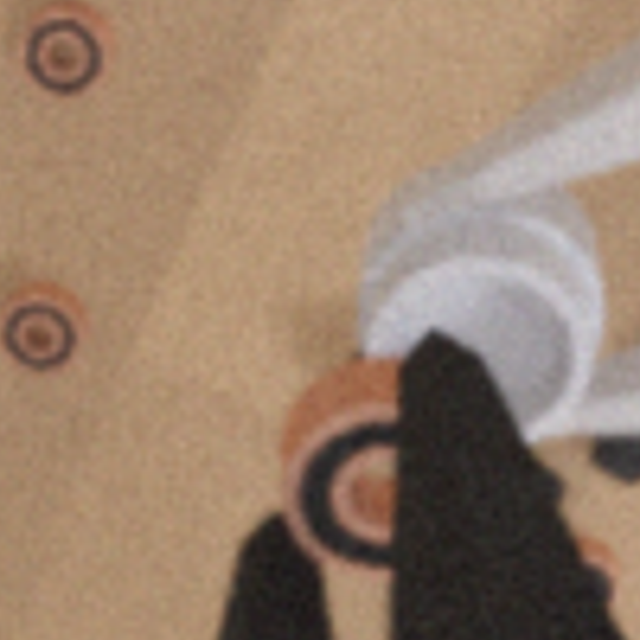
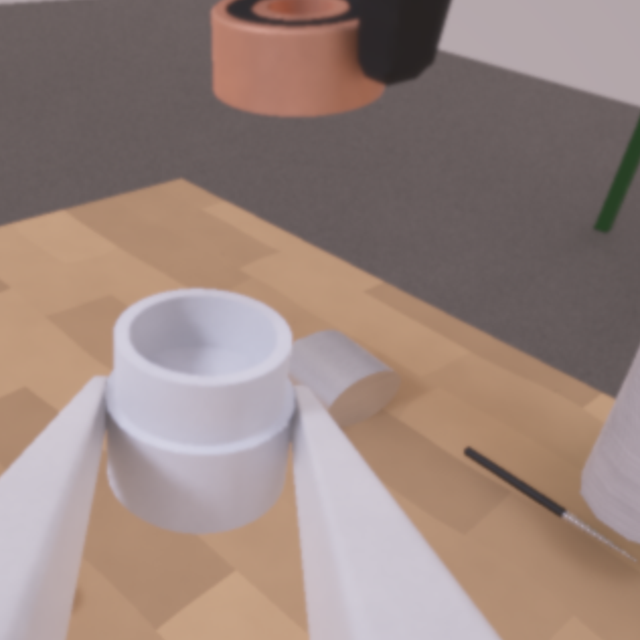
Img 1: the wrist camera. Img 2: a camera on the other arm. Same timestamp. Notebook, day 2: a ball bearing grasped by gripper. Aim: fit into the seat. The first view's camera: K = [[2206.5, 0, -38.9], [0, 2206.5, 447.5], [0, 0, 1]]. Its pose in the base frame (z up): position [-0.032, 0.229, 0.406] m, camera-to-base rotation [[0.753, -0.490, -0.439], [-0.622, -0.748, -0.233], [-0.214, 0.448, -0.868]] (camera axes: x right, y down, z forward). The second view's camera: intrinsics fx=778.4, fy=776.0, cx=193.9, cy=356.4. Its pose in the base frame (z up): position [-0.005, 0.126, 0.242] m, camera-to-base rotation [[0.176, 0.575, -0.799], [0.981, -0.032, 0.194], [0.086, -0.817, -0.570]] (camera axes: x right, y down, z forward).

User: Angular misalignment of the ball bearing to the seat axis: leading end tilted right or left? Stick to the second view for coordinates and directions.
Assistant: right
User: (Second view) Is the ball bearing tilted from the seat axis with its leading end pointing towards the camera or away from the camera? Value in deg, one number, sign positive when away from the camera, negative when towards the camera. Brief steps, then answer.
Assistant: If it were straight, the ball bearing would be seen about 75° from end-on
It's seen about 72° from end-on
Its tail end leans 75 - 72 = 3° towards the camera, so its leading end points away from the camera
Answer: 3
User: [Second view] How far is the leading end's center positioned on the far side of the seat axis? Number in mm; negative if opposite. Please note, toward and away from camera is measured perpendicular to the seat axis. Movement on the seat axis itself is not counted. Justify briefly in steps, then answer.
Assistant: The second view: leading end at x=298, y=85, seat at x=203, y=332
The first view: leading end at x=384, y=444, seat at x=478, y=358
Let g be the gap along the axis, d the offset away from the second view's camera, and s the offset to the right in the second view
s ≈ 9.3 mm
In the second view it looks 29.1 mm out along the axis: 0.84 g + 0.54 d - 0.03 s = 29.1
In the first view it looks -8.7 mm across the axis (right is positive): -0.95 d - 0.31 s = -8.7
Solving: g = 31.0 mm, d = 6.1 mm
Answer: 6.1
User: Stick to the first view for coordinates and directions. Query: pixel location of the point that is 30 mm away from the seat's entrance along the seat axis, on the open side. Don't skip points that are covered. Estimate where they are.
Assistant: x=479, y=503
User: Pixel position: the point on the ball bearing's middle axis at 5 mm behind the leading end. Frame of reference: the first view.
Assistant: x=387, y=473
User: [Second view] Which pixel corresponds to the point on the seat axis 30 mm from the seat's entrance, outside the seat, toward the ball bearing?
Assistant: x=213, y=104
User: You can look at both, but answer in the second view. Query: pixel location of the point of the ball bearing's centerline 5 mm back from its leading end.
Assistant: x=299, y=40
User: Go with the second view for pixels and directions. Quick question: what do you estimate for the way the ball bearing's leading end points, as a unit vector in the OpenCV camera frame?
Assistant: [0.04, 0.79, 0.61]
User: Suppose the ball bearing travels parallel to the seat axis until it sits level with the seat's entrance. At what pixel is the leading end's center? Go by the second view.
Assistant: x=273, y=314
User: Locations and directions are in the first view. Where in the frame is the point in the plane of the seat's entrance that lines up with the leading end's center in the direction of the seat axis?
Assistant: x=394, y=301
